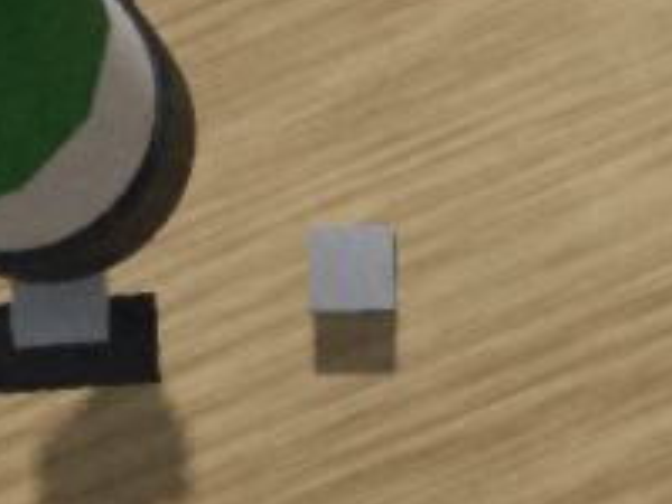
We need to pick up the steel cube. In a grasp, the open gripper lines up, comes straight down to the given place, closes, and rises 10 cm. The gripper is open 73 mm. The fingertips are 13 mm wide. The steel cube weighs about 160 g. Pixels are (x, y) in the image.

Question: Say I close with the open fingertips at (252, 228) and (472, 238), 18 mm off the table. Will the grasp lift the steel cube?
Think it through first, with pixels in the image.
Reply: Way in: clear.
The fingers overlap it by 10 mm from their tips.
Width at the pads: 27 mm
Once gripped, the pads press on it head-on.
Weight: about 160 g
Center of mass: (353, 272), 12 mm horizontally from the middle of where it's gripped
The pads can hold that.
Answer: Yes.
